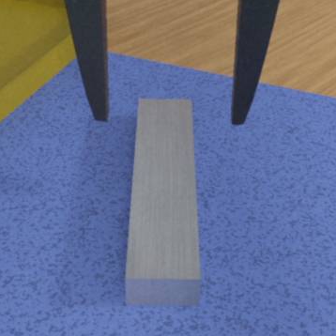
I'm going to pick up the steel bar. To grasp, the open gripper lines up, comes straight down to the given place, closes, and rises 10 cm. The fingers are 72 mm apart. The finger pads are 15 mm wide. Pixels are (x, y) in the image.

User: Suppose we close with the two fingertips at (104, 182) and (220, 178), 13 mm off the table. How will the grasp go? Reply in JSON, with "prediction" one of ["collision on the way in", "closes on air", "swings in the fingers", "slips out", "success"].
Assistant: {"prediction": "swings in the fingers"}
